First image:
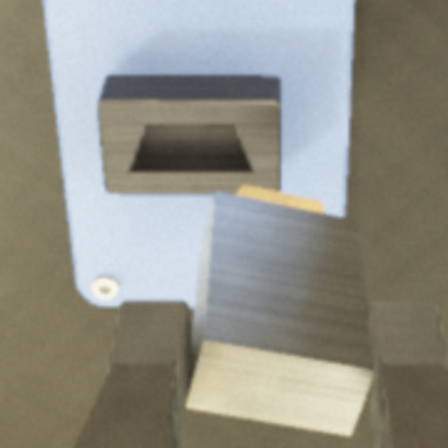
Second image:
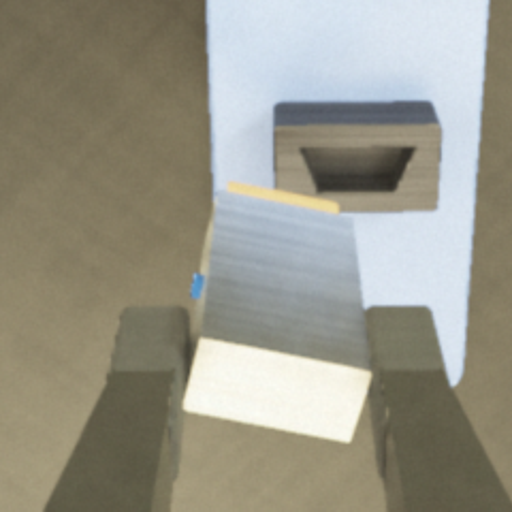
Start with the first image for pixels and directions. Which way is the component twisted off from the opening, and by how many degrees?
Clockwise, 14°
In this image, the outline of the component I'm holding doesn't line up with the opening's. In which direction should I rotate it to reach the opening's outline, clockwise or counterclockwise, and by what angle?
Counterclockwise, 14°.
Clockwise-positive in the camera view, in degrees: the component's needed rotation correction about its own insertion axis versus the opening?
-14°
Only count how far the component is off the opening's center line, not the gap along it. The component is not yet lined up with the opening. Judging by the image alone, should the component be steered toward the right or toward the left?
Toward the left
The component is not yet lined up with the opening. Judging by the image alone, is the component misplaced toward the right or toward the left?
Toward the right
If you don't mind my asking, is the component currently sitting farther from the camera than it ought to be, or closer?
farther
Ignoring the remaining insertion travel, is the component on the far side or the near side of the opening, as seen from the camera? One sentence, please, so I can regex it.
It is on the far side.
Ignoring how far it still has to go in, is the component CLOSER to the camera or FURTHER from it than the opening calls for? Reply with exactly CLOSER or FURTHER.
FURTHER
